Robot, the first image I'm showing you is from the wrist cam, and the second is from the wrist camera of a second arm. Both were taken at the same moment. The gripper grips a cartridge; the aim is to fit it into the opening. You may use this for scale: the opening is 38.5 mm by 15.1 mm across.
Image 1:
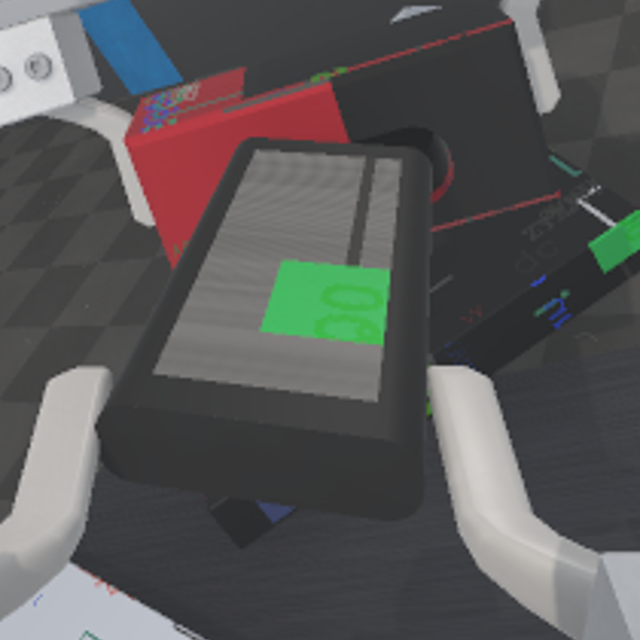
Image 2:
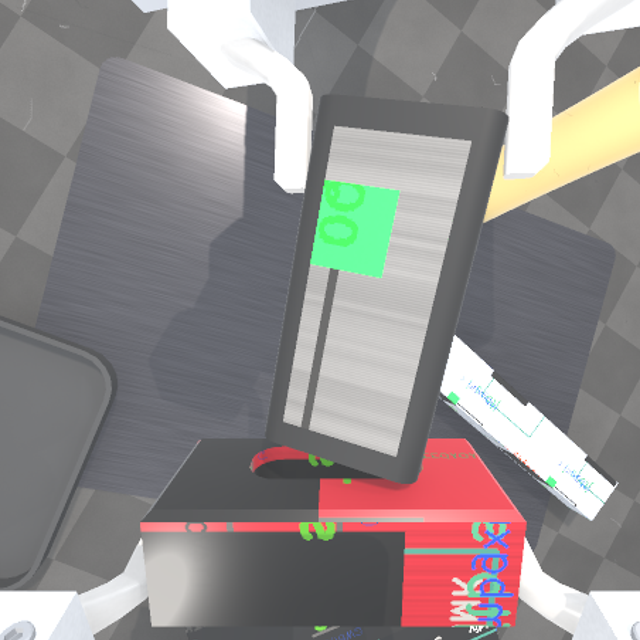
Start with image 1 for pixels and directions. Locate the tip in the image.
(331, 168)
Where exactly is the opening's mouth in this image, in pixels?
(343, 187)
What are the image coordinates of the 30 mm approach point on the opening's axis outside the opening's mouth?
(358, 274)
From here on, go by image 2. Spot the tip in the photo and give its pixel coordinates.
(339, 452)
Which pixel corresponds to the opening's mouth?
(336, 461)
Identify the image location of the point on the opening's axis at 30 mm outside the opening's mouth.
(336, 330)
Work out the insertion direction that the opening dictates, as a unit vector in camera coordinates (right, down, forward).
[0.00, 0.98, 0.21]
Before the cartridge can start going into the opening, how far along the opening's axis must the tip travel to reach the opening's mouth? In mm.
5.6 mm
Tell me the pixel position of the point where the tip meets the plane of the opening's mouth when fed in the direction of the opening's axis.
(339, 476)
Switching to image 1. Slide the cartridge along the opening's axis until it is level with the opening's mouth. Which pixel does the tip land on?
(329, 155)
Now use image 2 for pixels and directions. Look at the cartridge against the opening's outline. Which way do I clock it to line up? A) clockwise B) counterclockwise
B
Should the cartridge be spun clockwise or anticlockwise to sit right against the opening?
anticlockwise
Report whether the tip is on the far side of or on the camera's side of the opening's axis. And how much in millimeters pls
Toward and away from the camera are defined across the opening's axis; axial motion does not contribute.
6.4 mm to the camera's side
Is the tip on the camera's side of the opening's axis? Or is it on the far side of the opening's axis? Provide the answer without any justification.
camera's side
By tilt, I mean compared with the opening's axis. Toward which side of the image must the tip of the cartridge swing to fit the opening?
Right
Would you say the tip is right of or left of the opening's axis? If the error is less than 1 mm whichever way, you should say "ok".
ok
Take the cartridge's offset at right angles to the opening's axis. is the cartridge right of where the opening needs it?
yes
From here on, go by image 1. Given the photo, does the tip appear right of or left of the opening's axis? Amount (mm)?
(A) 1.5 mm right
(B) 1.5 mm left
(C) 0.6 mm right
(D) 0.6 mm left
B
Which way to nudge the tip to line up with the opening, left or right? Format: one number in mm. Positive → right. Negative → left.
1.5
